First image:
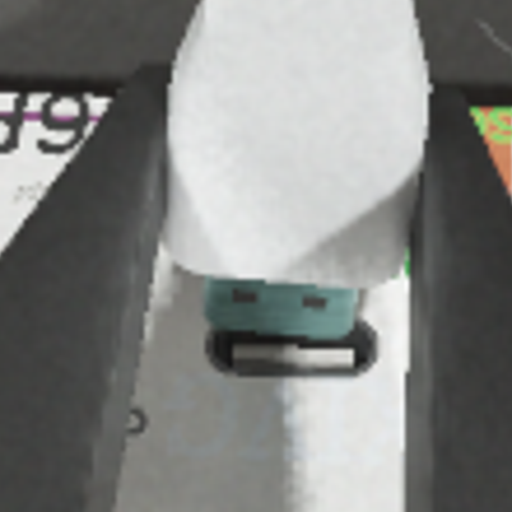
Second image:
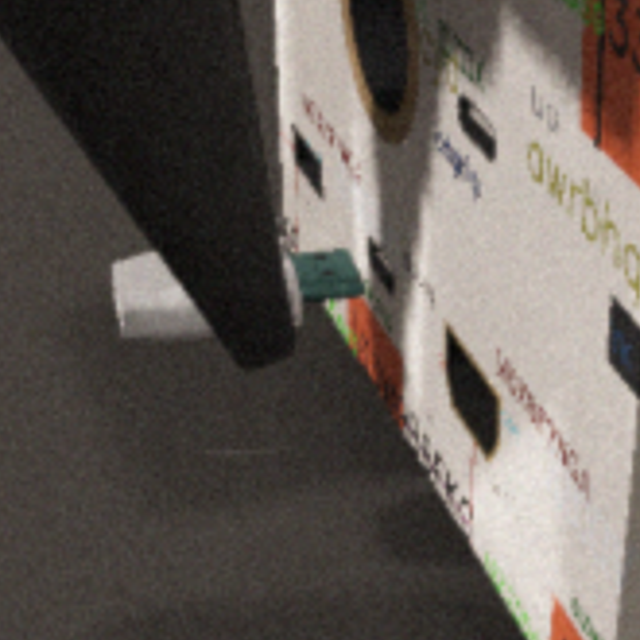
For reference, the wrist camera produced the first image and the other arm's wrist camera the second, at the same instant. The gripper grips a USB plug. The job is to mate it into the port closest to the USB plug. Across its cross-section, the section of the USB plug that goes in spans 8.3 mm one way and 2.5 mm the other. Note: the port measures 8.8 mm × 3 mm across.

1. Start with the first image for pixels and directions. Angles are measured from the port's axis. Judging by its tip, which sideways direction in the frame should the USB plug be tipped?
Right
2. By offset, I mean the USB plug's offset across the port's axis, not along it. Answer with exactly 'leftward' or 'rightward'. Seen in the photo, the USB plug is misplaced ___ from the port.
leftward
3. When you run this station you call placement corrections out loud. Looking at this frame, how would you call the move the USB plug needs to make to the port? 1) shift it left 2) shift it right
2
